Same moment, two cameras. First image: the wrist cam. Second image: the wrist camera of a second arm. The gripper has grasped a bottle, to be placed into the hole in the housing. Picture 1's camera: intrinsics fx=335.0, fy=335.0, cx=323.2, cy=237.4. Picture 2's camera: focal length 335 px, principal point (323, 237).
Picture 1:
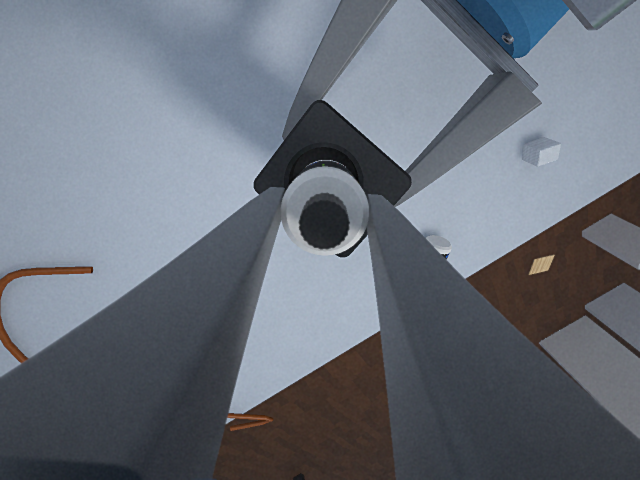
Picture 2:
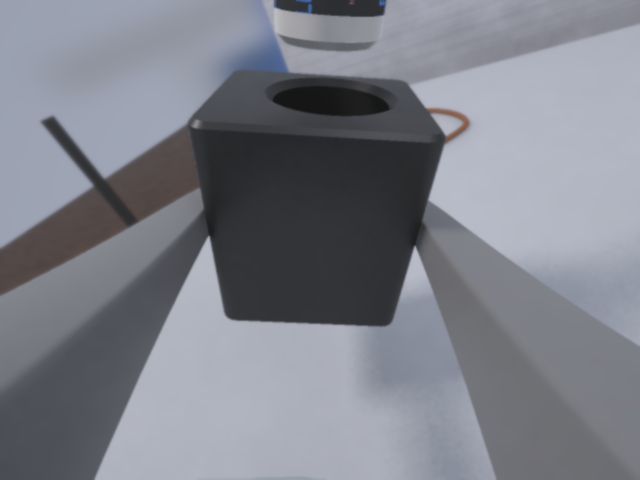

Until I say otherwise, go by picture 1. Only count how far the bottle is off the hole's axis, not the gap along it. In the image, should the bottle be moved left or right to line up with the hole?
Left

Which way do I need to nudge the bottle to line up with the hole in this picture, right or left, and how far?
Left, 1.1 mm

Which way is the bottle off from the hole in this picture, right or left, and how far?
Right, 1.1 mm

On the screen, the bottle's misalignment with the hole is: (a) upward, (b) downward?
(b) downward
